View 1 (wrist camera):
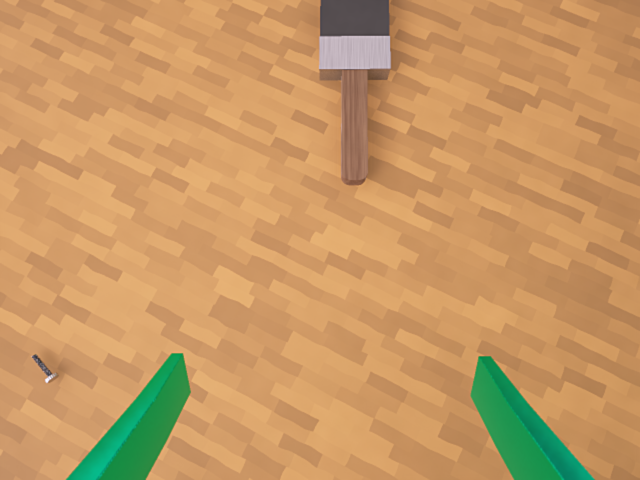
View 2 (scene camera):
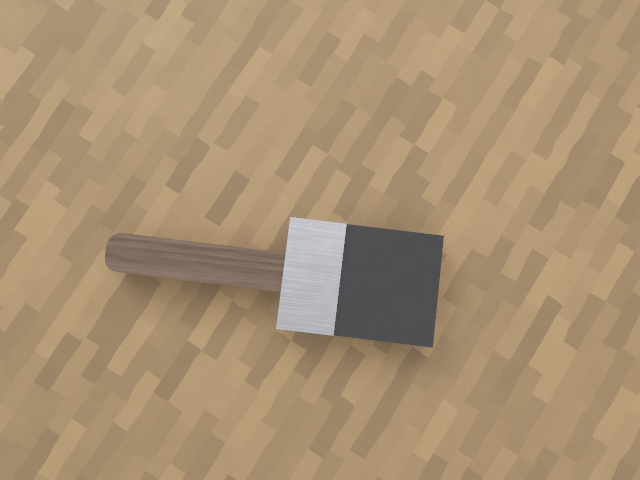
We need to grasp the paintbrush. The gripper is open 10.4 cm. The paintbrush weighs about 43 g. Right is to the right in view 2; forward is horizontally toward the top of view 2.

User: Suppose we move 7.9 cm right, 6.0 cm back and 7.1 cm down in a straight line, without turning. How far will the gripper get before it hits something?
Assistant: All the way
